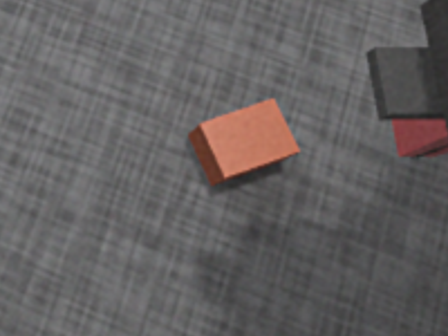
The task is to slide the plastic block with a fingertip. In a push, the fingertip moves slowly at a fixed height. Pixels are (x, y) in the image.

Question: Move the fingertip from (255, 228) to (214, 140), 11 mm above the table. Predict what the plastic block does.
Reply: It slides, and turns clockwise by about 50° (seen from above).
